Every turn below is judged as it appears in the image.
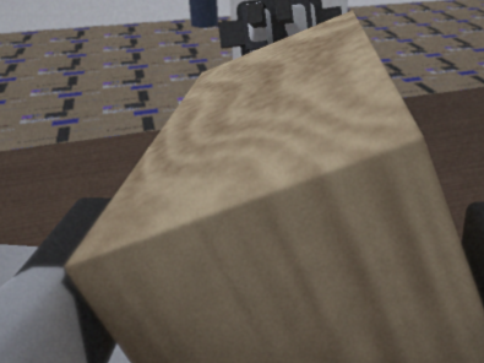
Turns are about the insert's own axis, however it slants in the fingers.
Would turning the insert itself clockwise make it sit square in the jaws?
yes
